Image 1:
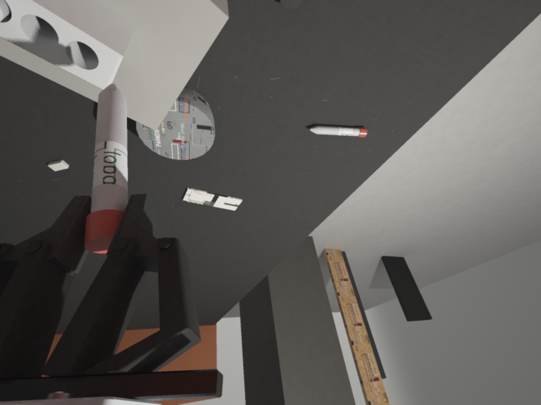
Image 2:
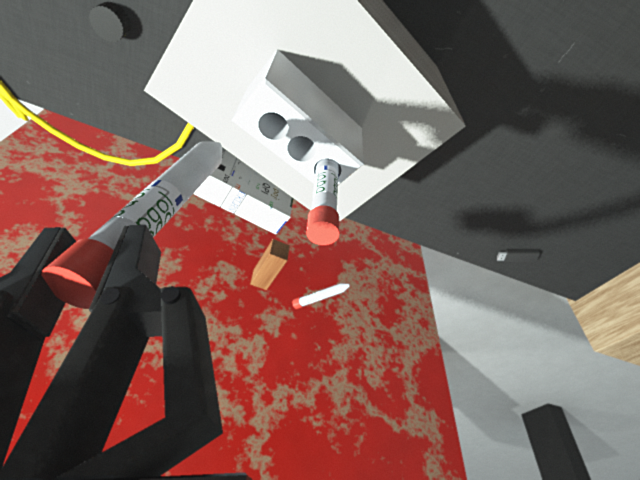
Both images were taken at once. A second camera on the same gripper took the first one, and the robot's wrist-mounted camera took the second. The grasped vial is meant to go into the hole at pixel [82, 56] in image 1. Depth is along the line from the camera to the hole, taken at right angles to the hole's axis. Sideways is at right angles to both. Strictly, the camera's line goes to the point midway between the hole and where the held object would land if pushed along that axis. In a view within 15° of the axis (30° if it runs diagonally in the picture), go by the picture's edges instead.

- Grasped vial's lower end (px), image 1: [113, 86]
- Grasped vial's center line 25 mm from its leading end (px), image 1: [112, 115]
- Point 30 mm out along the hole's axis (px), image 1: [67, 81]
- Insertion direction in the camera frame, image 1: [-0.13, -0.81, 0.57]
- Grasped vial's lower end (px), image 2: [218, 145]
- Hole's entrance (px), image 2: [273, 126]
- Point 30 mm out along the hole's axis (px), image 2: [264, 154]
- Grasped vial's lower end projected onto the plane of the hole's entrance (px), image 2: [232, 117]
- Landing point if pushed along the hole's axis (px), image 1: [123, 61]
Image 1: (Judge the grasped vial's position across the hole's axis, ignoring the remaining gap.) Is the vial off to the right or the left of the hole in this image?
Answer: The right
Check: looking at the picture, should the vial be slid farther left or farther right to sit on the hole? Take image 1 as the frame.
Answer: Farther left
